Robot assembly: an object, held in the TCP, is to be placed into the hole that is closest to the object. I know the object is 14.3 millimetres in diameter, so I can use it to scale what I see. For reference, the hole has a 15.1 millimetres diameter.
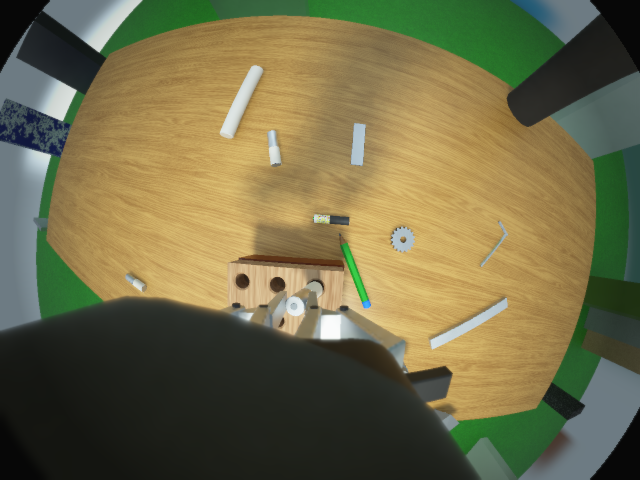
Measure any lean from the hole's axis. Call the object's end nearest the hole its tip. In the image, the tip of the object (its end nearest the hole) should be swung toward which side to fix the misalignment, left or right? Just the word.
left
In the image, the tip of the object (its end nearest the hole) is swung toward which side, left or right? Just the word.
right
